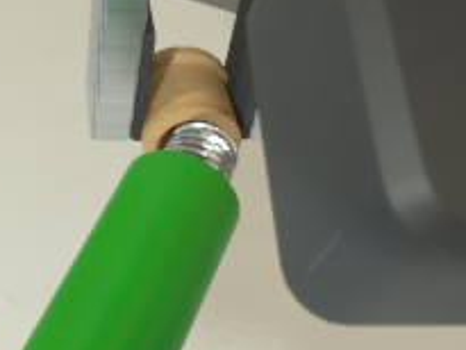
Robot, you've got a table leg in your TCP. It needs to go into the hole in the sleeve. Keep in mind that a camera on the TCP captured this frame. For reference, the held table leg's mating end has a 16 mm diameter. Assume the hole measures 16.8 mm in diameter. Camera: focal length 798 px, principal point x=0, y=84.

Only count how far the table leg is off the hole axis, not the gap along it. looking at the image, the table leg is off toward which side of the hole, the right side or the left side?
the right side
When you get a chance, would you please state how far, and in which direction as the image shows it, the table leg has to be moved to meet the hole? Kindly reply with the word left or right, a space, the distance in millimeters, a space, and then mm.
left 2.8 mm
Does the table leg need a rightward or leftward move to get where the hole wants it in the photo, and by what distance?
Leftward, 2.8 mm
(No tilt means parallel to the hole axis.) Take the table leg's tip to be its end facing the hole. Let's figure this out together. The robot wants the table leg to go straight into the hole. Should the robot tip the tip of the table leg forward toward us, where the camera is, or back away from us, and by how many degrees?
Forward toward us, 10 degrees.
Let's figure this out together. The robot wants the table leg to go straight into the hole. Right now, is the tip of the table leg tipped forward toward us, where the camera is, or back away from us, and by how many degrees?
Back away from us, 10 degrees.
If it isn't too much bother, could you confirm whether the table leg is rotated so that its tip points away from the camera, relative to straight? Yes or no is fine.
Yes
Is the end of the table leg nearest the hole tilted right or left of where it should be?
right
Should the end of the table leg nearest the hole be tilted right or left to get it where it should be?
left
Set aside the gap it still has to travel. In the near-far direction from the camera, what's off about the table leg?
It's too near the camera.
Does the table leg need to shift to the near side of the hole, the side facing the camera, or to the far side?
far
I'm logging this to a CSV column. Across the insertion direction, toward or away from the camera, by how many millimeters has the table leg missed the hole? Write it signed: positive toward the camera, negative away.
9.4
